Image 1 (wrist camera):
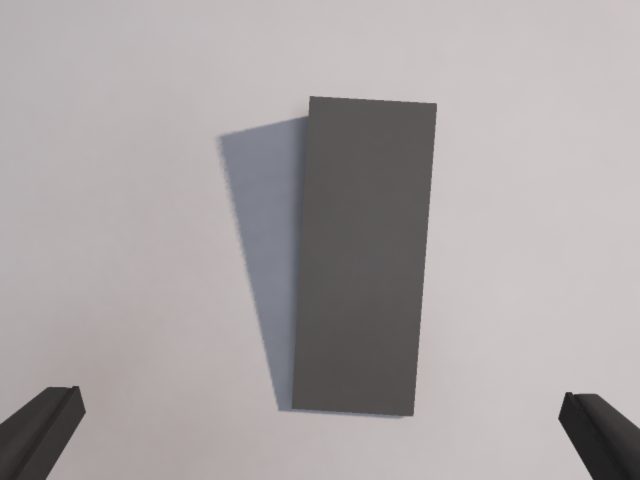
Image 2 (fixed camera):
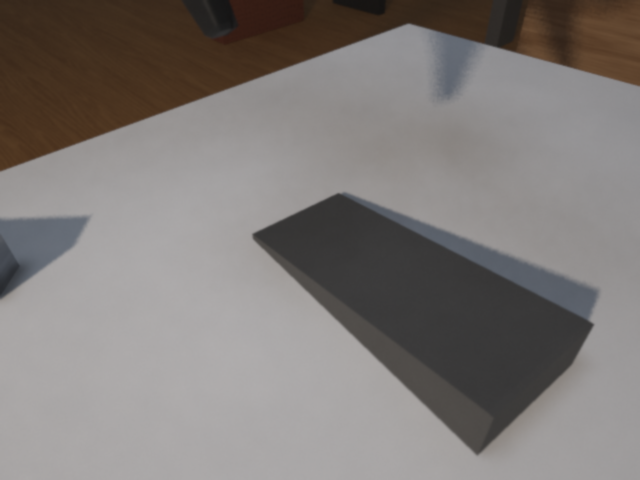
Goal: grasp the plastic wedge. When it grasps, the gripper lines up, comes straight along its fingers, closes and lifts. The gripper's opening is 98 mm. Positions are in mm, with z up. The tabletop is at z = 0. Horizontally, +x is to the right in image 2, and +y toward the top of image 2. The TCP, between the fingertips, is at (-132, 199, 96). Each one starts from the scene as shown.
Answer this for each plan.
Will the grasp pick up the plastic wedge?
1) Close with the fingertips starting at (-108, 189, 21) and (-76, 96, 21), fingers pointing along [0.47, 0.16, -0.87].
No
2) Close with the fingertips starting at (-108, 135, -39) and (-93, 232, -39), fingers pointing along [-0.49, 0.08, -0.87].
No
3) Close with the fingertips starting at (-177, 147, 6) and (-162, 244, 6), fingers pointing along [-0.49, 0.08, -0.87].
No
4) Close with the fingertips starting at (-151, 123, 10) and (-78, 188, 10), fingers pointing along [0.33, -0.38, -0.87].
Yes
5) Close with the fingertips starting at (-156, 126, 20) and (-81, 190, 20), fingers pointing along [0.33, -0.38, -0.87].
No
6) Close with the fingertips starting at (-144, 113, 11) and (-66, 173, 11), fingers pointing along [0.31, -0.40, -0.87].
Yes
